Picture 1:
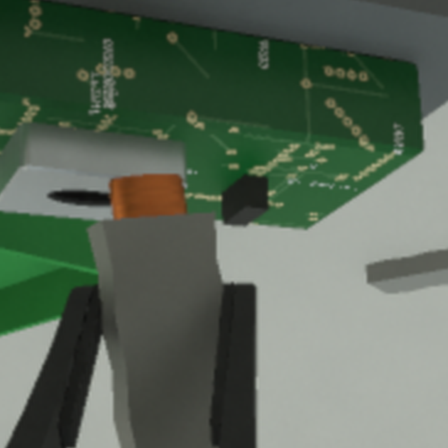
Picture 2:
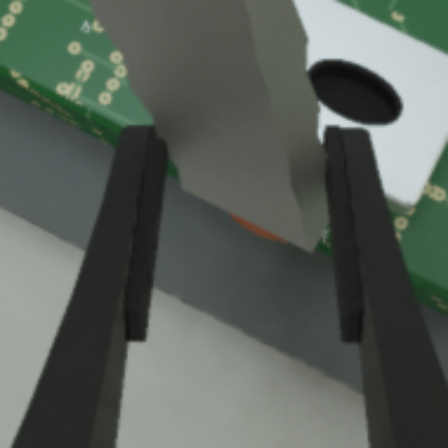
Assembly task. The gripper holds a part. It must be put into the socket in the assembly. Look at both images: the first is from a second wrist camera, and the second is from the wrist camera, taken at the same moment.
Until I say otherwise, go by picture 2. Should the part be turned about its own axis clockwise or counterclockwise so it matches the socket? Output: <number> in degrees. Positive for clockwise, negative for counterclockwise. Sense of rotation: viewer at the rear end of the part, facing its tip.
-1
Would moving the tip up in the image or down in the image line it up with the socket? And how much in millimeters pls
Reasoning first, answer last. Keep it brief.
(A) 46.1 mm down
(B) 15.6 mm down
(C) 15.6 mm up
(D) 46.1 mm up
Tip at (265, 215), socket at (354, 92)
Gap along the axis ≈ 3.1 mm
Pushed straight in, it lands at (266, 219)
Its miss has a component of 127.0 px down in the image
Scale that way ≈ 8.15 px/mm
Offset = 127.0 / 8.15 = 15.6 mm
Answer: C
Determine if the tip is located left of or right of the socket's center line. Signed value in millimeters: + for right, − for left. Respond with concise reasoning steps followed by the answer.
Tip at (265, 215), socket at (354, 92)
Gap along the axis ≈ 3.1 mm
Pushed straight in, it lands at (266, 219)
Its miss has a component of 88.5 px left
Scale that way ≈ 8.33 px/mm
Offset = 88.5 / 8.33 = 10.6 mm
Answer: -10.6
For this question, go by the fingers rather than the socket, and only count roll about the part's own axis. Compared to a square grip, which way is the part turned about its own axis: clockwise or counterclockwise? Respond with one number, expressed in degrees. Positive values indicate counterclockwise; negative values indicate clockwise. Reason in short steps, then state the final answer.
Across its tip, its midline runs from (255, 233) to (275, 197)
Square in the fingers, that would run from (265, 235) to (265, 195)
So it's rolled about 29° clockwise
Answer: -29
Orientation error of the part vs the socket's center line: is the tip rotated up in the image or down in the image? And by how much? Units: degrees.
10 degrees down
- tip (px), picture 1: (145, 177)
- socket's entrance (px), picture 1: (88, 198)
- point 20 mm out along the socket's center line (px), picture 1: (90, 326)
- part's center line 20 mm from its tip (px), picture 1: (165, 320)
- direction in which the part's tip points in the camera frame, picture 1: [-0.15, -0.98, 0.09]
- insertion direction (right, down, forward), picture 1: [-0.05, -0.96, 0.27]
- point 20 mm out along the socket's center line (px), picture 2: (363, 42)
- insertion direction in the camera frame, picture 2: [0.00, 0.22, 0.98]
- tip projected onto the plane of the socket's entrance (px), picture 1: (145, 157)
